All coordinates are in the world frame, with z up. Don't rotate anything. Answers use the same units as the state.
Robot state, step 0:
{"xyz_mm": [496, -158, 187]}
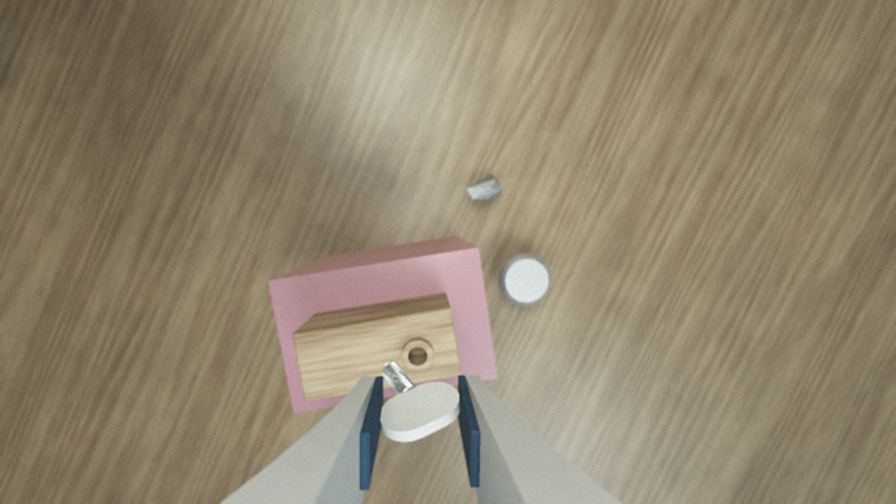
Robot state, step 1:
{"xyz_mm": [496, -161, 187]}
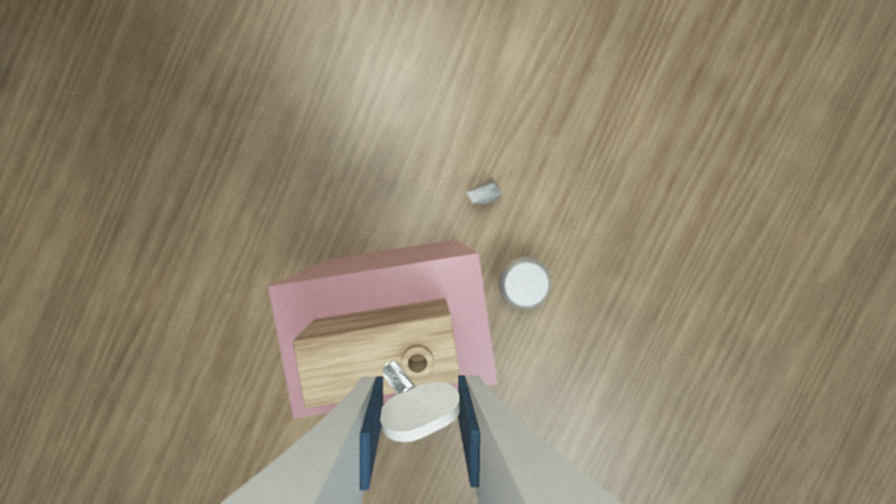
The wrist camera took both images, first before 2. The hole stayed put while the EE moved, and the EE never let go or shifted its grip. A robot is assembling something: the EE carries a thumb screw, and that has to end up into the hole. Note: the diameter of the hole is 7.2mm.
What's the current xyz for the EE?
[496, -161, 187]

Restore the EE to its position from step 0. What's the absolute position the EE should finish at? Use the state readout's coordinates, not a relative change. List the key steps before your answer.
Now at [496, -161, 187]
Move by [0, 3, 0]
x: 496 + 0 = 496
y: -161 + 3 = -158
z: 187 + 0 = 187
Final answer: [496, -158, 187]

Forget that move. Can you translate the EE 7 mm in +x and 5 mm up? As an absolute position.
[503, -161, 192]
